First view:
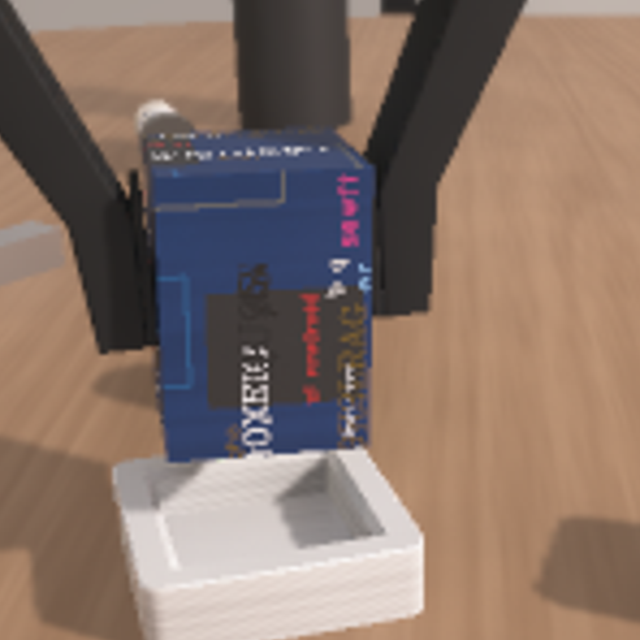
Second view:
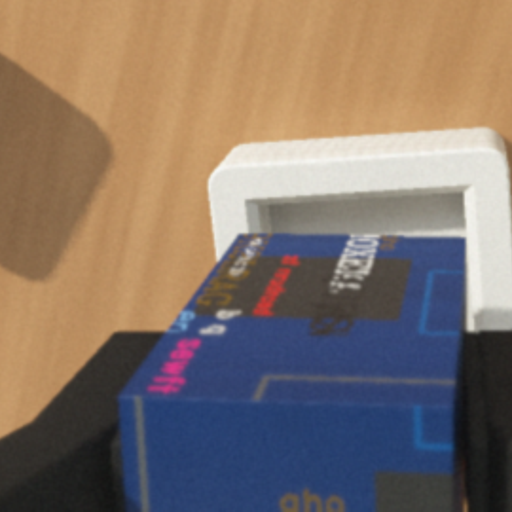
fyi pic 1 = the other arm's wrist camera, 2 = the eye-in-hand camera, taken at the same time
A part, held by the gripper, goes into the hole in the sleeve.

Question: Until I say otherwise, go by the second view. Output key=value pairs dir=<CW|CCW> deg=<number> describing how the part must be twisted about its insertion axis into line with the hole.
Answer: dir=CCW deg=4

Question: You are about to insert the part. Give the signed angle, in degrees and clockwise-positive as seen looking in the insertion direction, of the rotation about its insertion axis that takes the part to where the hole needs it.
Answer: -4°

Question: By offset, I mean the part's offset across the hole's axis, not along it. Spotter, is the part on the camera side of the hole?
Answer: Yes

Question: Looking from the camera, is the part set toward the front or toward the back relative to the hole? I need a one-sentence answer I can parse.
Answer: It is set toward the front.

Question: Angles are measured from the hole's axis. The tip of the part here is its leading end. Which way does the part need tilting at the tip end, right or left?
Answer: Left

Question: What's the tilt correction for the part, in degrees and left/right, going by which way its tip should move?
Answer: 2° left

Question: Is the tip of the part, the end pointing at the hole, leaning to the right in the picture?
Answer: Yes

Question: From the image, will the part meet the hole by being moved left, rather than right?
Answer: No
